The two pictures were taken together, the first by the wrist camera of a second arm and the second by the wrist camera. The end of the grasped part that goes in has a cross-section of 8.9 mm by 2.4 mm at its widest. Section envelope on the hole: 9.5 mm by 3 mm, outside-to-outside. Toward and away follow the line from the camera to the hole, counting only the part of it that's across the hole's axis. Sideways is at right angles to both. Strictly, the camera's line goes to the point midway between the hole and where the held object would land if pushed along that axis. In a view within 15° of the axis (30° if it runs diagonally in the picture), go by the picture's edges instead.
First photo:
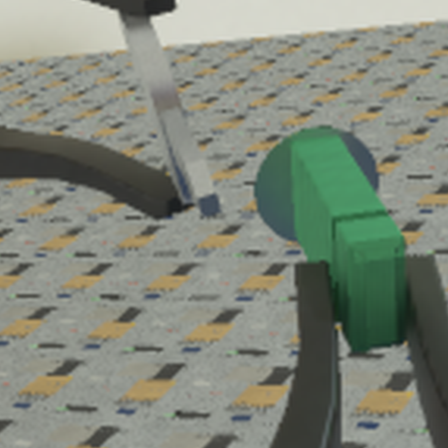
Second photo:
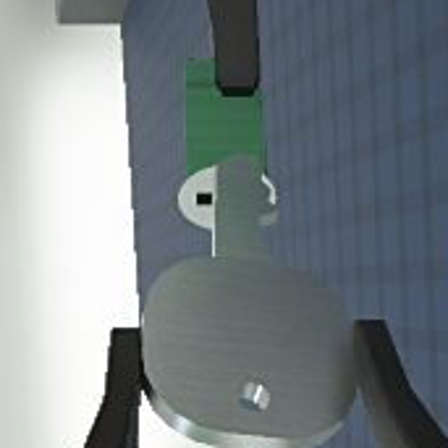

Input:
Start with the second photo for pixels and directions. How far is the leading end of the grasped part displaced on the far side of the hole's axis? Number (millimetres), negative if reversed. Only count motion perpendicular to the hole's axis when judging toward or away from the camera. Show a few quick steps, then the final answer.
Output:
The second photo: tip at (245, 160), hole at (227, 198)
The first photo: tip at (209, 205), hole at (317, 187)
Let g be the gap along the axis, d the offset away from the second photo's camera, and s the offset to the right in the second photo
s ≈ 3.0 mm
In the second photo it looks -5.2 mm out along the axis: 0.75 g + 0.66 d - 0.01 s = -5.2
In the first photo it looks -12.2 mm across the axis (right is positive): 0.89 d - 0.46 s = -12.2
Solving: g = 3.8 mm, d = -12.2 mm
Final answer: -12.2
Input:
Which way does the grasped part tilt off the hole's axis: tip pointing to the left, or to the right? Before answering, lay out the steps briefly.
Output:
Tip at (245, 160)
30 mm back along its center line: (248, 329)
If it were straight, that would be at (256, 336)
The difference has a component of 7.7 px to the left
At about 7.97 px/mm, that's 7.7 / 7.97 = 1.0 mm
Its tail end leans asin(1.0 / 30) = 2° that way, so its tip points to the right
Final answer: Right
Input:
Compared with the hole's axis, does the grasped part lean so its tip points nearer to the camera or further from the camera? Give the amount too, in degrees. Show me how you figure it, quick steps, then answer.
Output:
Tip at (245, 160)
30 mm back along its center line: (248, 329)
If it were straight, that would be at (256, 336)
The difference has a component of 7.6 px nearer to the camera
At about 4.44 px/mm, that's 7.6 / 4.44 = 1.7 mm
Its tail end leans asin(1.7 / 30) = 3° that way, so its tip points further from the camera
Final answer: 3 degrees further
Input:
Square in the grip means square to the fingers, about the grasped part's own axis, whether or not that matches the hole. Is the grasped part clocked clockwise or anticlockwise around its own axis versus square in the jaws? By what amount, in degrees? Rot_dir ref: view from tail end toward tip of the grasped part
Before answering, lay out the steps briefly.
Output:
Across its tip, its midline runs from (235, 158) to (254, 161)
Square in the fingers, that would run from (235, 160) to (254, 160)
So it's rolled about 11° clockwise
Final answer: 11 degrees clockwise
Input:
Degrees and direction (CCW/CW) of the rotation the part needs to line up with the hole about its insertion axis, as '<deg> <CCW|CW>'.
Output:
11 CCW
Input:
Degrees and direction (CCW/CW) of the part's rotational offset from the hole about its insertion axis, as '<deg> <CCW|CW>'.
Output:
11 CW
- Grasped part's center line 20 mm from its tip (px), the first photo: (179, 140)
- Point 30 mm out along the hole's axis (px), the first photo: (269, 102)
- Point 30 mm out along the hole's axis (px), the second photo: (235, 364)
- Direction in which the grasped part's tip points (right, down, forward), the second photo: [0.00, -0.82, 0.57]
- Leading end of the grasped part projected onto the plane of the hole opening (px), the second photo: (243, 140)
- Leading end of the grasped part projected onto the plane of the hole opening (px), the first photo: (214, 218)
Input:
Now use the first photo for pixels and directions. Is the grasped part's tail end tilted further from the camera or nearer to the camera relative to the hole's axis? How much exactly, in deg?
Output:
3 degrees nearer
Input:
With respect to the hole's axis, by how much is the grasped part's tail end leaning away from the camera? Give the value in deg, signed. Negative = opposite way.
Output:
-3
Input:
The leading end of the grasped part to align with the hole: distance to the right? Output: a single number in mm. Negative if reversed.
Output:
12.4
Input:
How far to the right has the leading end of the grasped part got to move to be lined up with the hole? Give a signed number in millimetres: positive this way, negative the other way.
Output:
12.4
